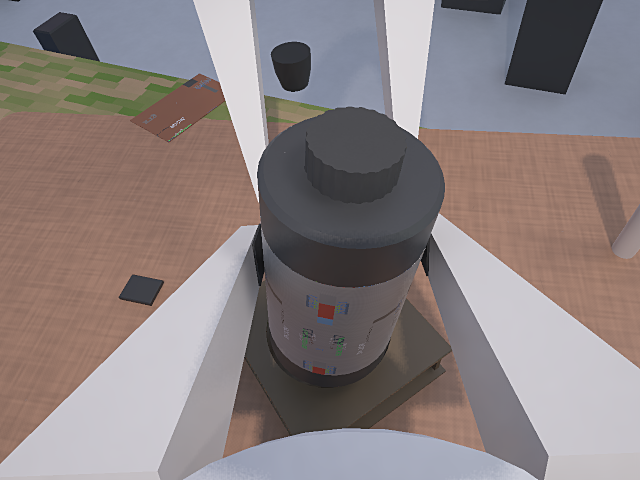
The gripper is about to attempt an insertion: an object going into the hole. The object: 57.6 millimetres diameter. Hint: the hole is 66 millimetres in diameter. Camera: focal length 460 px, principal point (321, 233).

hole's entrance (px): (328, 325)
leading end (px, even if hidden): (328, 330)
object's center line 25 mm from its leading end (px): (332, 305)
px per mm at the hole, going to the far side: 1.7
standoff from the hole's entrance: 0.0136 m
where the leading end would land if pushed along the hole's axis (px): (330, 342)
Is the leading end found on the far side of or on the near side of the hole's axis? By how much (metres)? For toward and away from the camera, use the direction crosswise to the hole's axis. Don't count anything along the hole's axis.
near side, 0.0095 m
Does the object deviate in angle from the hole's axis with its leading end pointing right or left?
left
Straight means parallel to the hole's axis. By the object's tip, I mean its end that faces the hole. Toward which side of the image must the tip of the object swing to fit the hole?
Right
